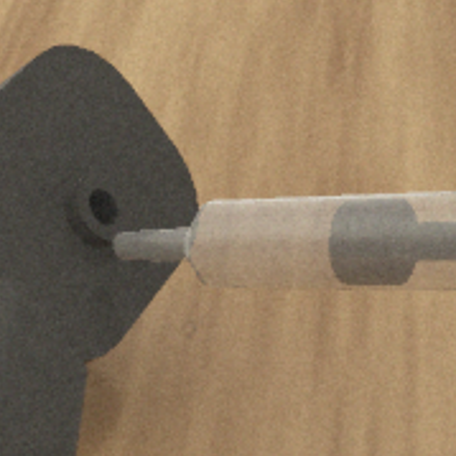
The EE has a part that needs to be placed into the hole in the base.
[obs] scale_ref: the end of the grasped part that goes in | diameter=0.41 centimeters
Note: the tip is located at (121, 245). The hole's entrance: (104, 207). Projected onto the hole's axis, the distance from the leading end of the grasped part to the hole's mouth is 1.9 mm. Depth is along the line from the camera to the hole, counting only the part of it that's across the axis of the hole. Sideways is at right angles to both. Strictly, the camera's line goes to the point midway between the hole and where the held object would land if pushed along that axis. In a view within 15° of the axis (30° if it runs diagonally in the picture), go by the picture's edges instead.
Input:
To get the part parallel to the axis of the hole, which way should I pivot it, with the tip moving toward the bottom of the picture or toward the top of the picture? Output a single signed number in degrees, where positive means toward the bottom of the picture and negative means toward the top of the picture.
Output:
+21
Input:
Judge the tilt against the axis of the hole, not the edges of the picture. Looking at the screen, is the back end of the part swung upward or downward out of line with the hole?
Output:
downward
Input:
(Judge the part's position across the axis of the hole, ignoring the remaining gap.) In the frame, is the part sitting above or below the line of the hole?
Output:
Below
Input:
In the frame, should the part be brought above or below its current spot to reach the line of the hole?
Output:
Above
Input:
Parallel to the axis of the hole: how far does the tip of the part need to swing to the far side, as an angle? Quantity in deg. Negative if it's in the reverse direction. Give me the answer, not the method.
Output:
0
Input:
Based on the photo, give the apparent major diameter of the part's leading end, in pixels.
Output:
27 px
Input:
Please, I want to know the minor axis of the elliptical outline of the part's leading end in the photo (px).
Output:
16 px
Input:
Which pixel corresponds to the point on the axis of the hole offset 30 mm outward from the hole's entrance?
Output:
(280, 105)
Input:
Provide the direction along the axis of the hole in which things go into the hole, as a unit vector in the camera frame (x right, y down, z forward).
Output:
[-0.65, 0.20, 0.73]
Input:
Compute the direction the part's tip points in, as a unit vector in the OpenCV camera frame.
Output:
[-0.78, -0.11, 0.61]
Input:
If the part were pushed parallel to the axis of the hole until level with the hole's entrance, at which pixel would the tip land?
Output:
(111, 251)
